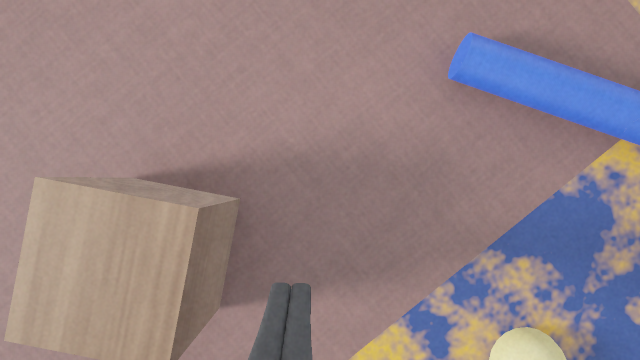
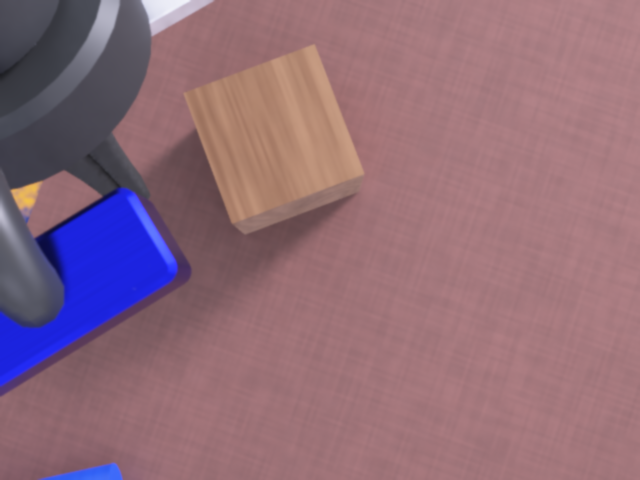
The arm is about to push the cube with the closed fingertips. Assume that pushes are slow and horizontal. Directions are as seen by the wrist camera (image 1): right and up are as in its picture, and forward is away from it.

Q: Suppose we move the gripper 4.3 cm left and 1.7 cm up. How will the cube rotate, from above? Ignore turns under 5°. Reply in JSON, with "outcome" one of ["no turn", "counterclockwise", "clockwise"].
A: {"outcome": "counterclockwise"}
